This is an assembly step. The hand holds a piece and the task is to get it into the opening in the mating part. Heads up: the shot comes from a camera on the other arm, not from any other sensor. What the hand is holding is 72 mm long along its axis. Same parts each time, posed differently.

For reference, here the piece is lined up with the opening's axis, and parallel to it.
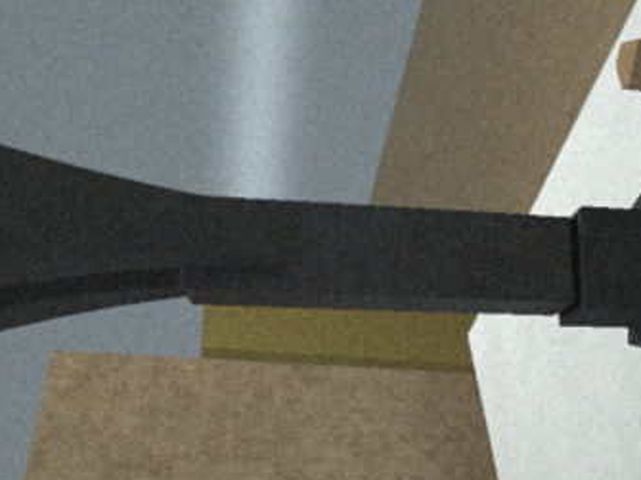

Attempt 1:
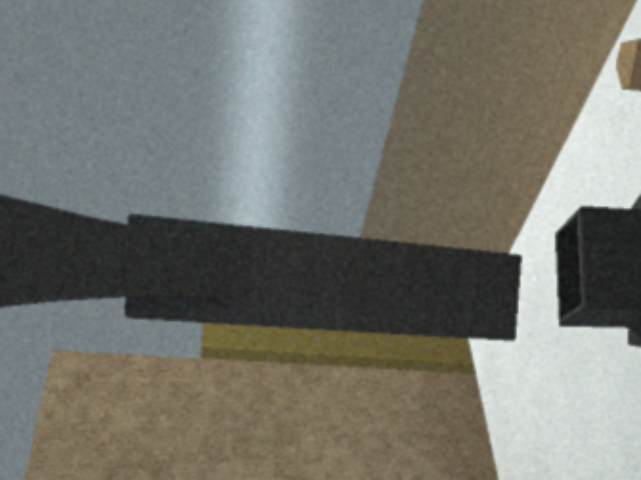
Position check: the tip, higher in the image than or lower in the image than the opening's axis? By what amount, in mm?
Lower, 7 mm
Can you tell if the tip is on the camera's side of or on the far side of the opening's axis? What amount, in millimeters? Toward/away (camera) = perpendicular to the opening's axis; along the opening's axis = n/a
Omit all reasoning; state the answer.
Far side, 5 mm
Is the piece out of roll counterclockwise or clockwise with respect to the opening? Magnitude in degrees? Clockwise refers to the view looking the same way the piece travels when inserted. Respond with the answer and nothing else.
Clockwise, 14°
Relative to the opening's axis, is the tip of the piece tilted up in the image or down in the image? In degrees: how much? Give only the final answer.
Down, 3°
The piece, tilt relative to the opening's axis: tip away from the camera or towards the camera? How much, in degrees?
Away, 8°
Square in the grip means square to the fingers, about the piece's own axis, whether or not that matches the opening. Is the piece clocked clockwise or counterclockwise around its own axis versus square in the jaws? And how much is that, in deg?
0°
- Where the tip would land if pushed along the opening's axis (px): [557, 300]
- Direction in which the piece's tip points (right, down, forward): [0.95, 0.04, 0.32]

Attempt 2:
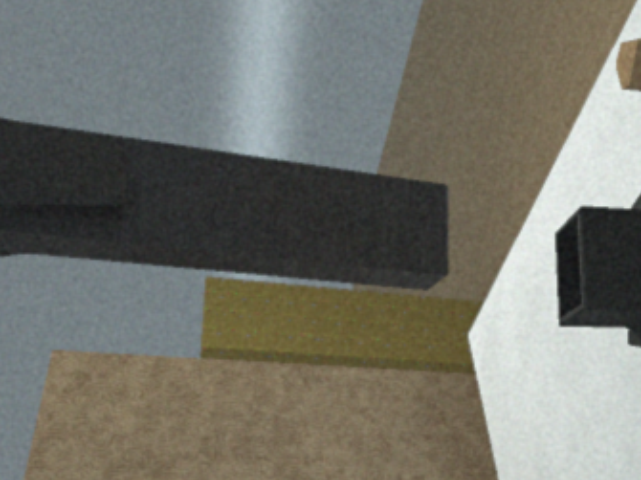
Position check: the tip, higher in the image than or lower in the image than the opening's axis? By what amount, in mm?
Higher, 4 mm
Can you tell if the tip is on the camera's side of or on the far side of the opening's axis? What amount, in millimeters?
Camera's side, 2 mm
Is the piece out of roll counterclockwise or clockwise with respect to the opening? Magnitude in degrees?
Clockwise, 1°
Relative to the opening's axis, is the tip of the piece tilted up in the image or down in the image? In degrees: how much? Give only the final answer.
Down, 3°
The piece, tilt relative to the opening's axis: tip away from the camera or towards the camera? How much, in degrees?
Away, 9°
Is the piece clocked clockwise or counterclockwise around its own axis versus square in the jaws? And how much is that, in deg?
0°
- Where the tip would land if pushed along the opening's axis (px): [574, 246]
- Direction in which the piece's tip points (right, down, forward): [0.94, 0.04, 0.33]

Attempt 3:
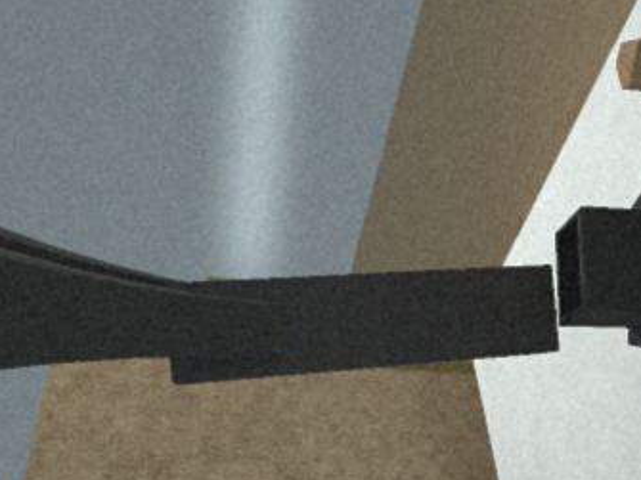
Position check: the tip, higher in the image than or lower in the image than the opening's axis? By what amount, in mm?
Lower, 9 mm
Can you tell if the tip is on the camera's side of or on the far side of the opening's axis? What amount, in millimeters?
Far side, 1 mm
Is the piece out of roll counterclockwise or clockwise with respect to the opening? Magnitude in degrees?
Clockwise, 8°
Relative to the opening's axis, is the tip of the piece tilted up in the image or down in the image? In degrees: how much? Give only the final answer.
Up, 5°
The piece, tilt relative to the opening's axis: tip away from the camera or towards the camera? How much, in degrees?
Away, 6°
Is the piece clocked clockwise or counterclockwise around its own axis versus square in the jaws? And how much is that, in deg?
Counterclockwise, 10°
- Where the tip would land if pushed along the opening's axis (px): [562, 311]
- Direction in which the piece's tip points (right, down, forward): [0.96, -0.09, 0.26]

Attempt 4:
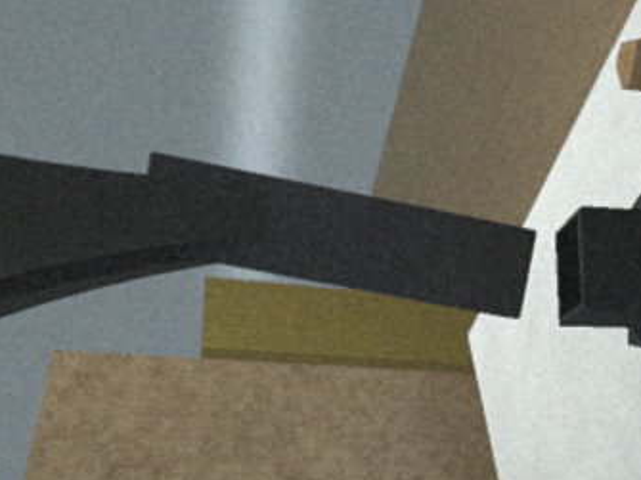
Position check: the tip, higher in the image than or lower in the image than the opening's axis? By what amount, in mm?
Lower, 2 mm
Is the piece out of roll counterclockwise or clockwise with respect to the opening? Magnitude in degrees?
Clockwise, 15°
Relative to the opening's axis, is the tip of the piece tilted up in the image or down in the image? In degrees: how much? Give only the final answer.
Down, 8°
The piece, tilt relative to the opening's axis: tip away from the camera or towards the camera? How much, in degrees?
Towards, 5°
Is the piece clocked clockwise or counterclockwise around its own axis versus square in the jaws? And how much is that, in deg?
Clockwise, 11°
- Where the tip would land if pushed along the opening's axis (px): [567, 278]
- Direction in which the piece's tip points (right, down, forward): [0.98, 0.17, 0.11]

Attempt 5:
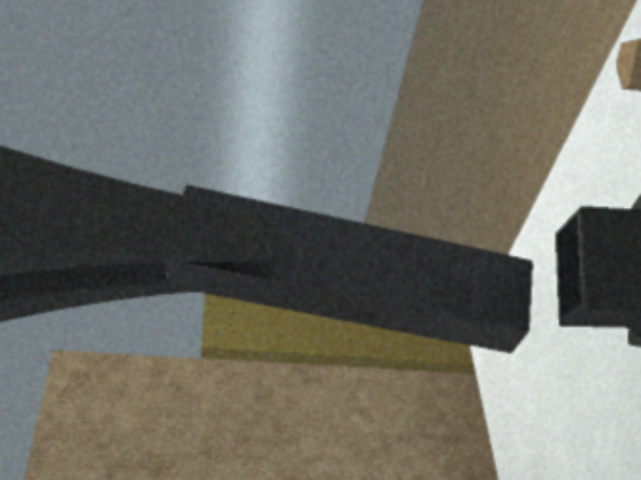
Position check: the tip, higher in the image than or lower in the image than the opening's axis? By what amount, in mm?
Lower, 8 mm
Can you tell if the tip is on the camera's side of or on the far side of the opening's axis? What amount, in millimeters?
Far side, 8 mm
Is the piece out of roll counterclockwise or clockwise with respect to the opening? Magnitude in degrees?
Counterclockwise, 14°
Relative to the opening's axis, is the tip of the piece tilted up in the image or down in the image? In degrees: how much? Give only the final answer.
Down, 9°
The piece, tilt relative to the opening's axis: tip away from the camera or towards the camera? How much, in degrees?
Towards, 3°
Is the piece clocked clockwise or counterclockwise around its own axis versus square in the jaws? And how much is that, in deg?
Counterclockwise, 14°
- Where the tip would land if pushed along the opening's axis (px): [551, 308]
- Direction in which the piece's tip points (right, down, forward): [0.97, 0.18, 0.15]

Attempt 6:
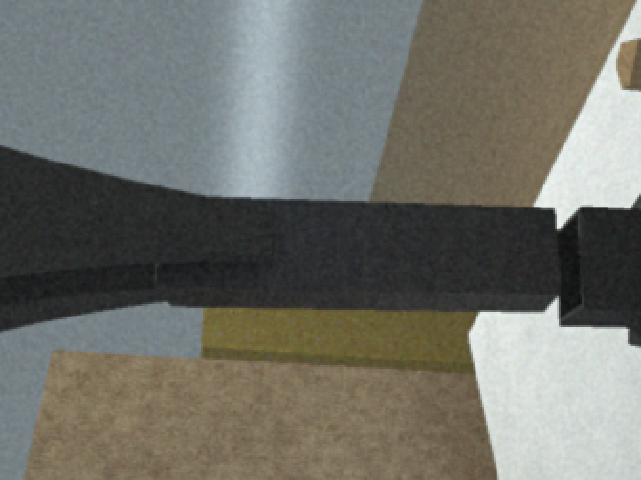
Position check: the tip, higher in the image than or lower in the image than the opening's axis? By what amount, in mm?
Higher, 1 mm
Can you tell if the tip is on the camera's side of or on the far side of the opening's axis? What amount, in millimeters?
Camera's side, 4 mm
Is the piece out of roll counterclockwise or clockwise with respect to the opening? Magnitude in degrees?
Counterclockwise, 4°
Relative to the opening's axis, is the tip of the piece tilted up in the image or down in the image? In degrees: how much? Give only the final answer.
Up, 1°
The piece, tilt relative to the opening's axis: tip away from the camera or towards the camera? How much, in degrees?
Towards, 3°
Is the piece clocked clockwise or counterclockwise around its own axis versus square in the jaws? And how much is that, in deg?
0°
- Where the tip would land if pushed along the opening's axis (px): [576, 262]
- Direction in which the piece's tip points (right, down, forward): [0.99, 0.00, 0.11]

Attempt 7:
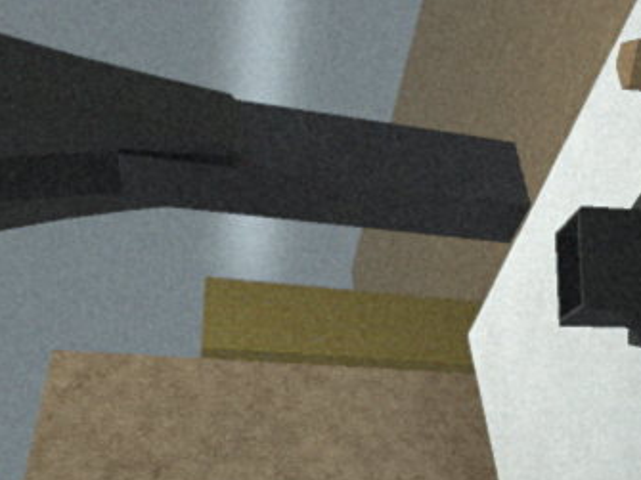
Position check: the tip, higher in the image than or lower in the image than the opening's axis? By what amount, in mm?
Higher, 14 mm
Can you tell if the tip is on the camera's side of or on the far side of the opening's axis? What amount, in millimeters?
Far side, 6 mm
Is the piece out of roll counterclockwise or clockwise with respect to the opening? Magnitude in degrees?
Counterclockwise, 22°
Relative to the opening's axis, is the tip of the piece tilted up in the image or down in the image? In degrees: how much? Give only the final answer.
Down, 3°
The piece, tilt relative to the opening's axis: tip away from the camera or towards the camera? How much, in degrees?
Away, 7°
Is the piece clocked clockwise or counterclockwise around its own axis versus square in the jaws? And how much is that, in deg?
Counterclockwise, 22°
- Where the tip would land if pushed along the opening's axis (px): [565, 196]
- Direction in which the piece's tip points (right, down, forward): [0.95, 0.04, 0.30]
